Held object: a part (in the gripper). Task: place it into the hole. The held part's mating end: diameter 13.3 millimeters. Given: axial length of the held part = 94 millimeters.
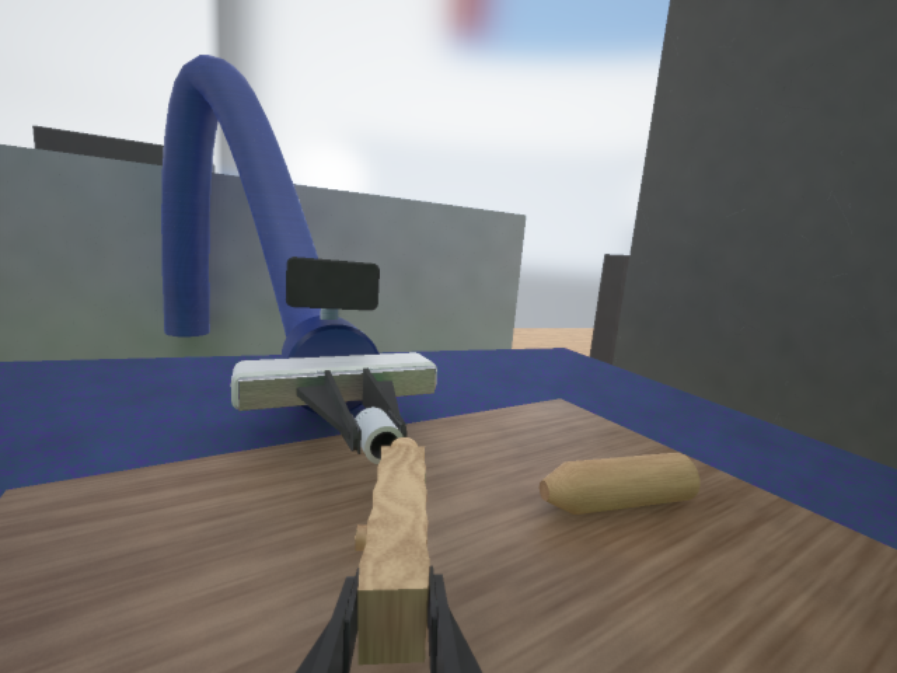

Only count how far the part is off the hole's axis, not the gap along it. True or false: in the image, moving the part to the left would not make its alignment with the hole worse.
True
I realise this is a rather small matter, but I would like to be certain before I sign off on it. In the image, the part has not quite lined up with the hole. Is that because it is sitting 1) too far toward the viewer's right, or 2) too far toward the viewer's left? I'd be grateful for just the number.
1
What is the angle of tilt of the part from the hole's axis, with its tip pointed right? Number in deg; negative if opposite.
20
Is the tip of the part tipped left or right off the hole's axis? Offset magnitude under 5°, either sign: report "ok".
right
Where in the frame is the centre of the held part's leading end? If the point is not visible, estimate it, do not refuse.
(404, 450)
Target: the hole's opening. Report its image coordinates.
(384, 445)
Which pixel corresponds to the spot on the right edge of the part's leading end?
(417, 449)
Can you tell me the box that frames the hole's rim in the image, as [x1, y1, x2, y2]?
[370, 431, 398, 459]
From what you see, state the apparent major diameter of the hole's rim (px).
31 px
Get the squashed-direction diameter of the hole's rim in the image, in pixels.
26 px
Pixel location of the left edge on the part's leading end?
(390, 450)
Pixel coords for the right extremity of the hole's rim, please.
(398, 442)
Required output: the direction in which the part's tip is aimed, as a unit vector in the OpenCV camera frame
[-0.09, -0.18, 0.98]
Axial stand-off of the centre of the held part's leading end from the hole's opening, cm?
0.69 cm
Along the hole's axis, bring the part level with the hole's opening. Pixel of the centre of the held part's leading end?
(399, 443)
